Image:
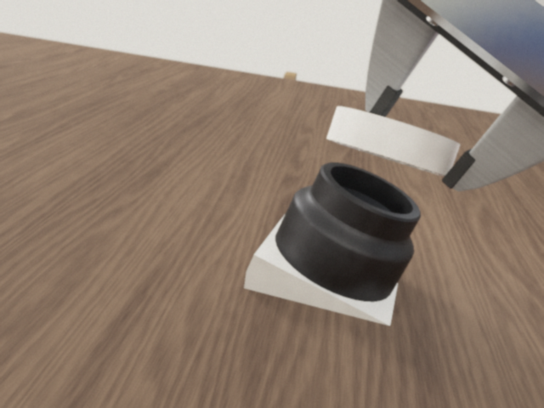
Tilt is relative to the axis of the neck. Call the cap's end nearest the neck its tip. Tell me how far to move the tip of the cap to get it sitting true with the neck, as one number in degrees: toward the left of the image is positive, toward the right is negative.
9.1°
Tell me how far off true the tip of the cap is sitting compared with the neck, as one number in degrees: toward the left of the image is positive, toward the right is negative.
-9.1°
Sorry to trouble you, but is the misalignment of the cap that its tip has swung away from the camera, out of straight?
No
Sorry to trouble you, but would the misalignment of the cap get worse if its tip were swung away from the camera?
No
